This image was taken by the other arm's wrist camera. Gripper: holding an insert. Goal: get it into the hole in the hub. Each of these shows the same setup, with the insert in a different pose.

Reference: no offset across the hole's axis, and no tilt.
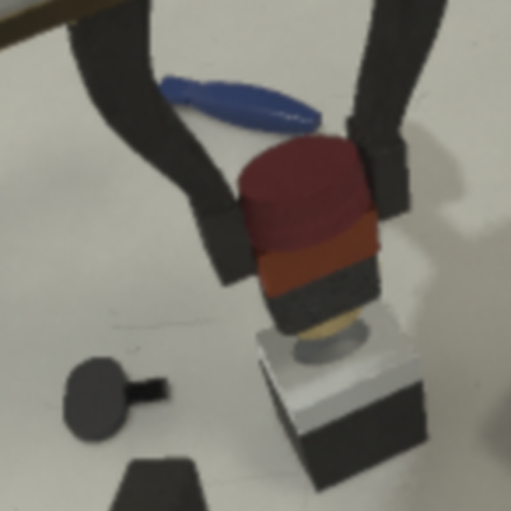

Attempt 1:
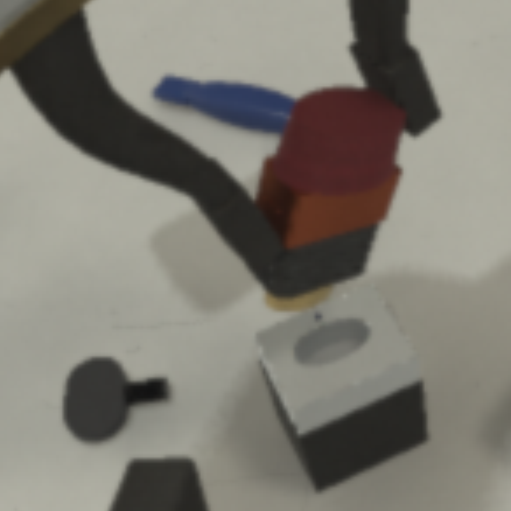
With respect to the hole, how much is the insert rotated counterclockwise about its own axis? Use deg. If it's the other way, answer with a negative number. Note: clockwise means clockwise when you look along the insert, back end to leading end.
12
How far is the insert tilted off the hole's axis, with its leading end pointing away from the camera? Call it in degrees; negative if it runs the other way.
-5
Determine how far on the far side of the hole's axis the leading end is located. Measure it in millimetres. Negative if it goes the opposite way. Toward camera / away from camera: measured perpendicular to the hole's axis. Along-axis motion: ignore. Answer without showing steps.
-1.5
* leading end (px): [298, 295]
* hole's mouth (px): [332, 341]
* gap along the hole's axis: 22.9 mm

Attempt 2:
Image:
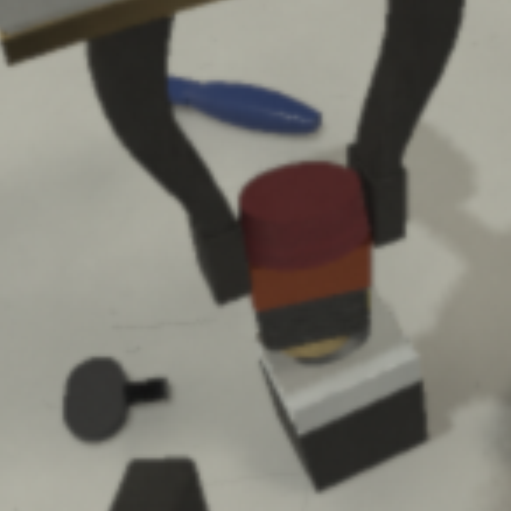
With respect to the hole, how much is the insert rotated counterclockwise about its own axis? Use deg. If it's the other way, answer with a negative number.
-11
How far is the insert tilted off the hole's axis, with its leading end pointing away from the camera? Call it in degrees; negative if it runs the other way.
-1
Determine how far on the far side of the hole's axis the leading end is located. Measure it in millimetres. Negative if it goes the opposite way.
-1.3
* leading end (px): [315, 341]
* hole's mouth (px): [332, 341]
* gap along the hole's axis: 3.4 mm
